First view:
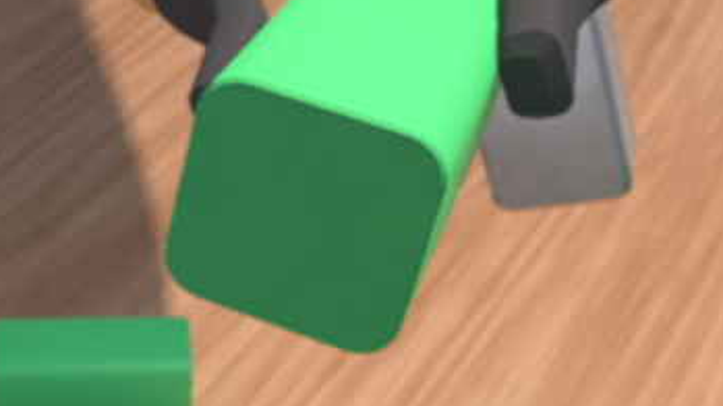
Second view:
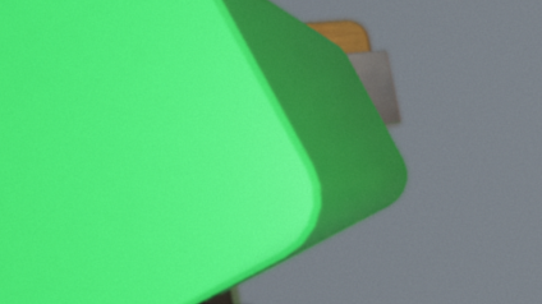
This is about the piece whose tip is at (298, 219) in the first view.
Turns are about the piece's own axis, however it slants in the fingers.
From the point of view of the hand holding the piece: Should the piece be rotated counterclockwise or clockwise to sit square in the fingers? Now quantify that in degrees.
28° clockwise
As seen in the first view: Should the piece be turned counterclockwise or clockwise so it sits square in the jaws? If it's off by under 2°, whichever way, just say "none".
counterclockwise
